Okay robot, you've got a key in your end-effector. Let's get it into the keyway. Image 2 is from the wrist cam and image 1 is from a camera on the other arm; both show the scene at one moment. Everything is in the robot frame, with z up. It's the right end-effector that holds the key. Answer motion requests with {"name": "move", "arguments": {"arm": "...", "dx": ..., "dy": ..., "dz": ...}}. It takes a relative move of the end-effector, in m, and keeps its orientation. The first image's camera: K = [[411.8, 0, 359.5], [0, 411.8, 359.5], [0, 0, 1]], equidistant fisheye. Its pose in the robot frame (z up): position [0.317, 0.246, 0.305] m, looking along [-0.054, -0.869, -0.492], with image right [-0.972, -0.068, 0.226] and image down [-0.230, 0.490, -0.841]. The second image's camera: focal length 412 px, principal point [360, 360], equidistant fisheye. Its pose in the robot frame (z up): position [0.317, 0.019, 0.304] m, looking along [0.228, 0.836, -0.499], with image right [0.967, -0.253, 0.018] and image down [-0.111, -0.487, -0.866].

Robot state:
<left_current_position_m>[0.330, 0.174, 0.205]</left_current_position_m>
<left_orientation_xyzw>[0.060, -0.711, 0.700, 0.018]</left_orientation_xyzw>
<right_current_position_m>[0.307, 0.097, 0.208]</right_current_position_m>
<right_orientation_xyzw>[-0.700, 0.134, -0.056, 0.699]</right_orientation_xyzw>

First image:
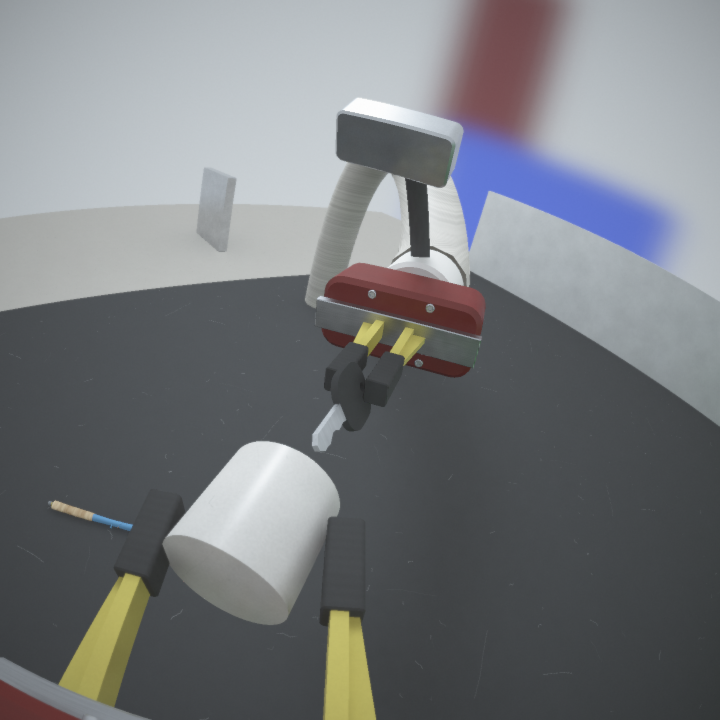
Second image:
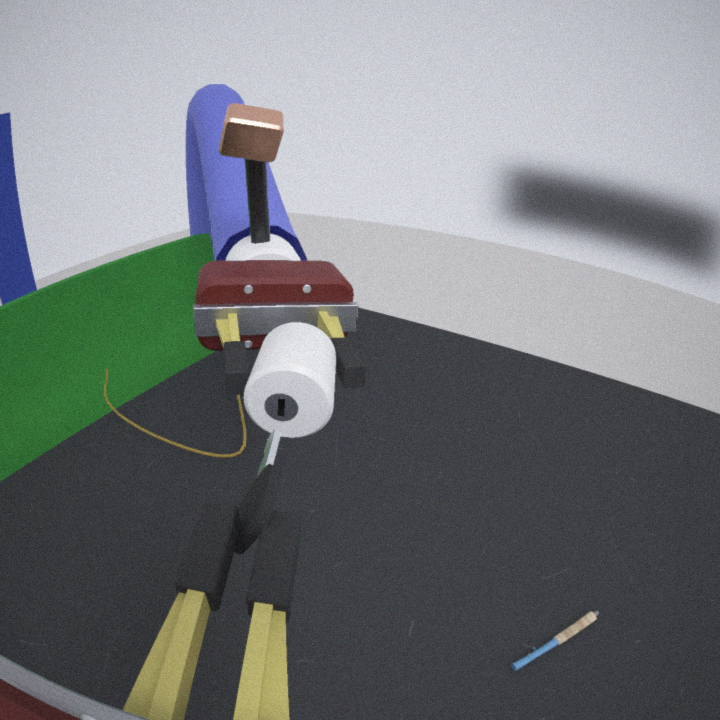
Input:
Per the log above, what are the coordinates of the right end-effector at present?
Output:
[0.307, 0.097, 0.208]
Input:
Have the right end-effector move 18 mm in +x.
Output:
{"name": "move", "arguments": {"arm": "right", "dx": 0.018, "dy": 0.000, "dz": 0.000}}
